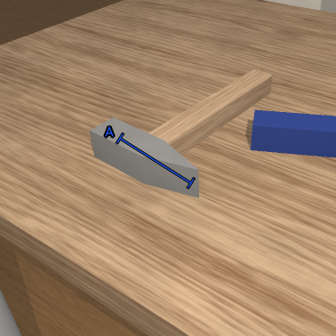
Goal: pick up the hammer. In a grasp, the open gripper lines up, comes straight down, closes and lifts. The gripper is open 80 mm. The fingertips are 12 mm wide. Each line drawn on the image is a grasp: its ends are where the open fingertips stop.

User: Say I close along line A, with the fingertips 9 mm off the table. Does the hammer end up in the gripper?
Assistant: No
